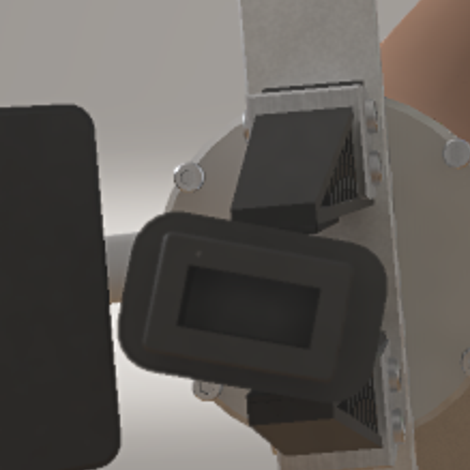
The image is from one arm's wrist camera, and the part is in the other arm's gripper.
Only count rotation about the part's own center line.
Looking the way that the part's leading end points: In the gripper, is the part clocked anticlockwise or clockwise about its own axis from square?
anticlockwise

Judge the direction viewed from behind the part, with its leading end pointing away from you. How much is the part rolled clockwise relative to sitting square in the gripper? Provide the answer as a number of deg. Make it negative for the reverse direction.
-15.6
